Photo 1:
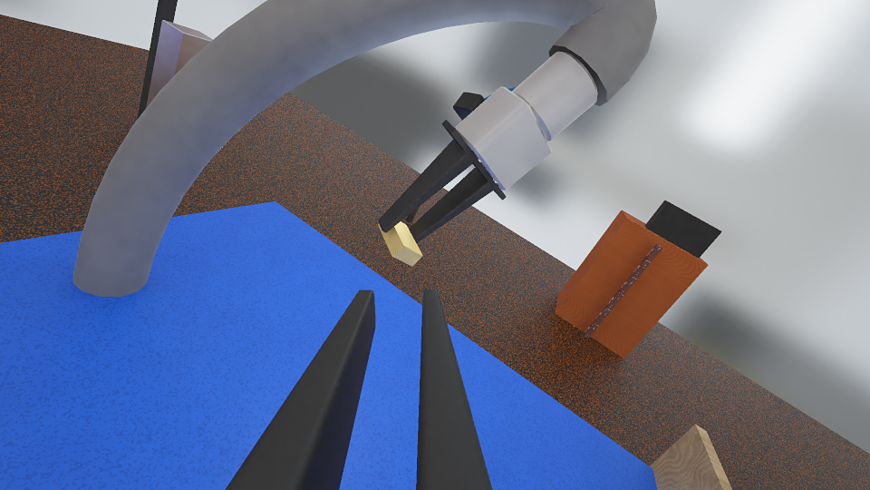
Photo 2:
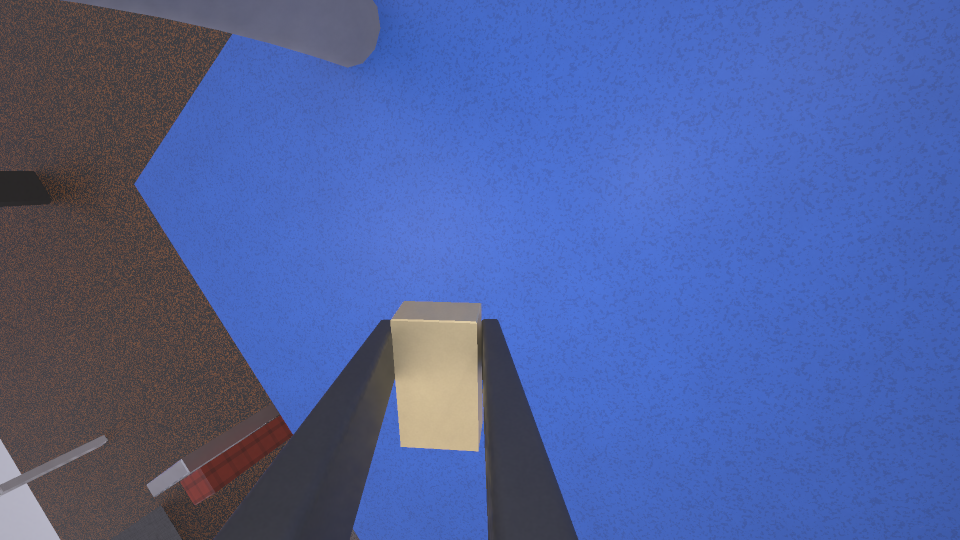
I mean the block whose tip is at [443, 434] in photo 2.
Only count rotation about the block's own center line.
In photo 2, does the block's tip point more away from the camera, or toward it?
away

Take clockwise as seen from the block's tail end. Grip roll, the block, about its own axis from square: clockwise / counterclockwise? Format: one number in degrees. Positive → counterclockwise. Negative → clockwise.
-6

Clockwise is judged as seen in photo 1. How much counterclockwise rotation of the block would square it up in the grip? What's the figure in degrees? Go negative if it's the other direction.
-6

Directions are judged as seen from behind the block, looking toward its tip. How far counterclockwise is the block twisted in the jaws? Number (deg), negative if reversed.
-6

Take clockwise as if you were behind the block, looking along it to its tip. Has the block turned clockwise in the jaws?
yes
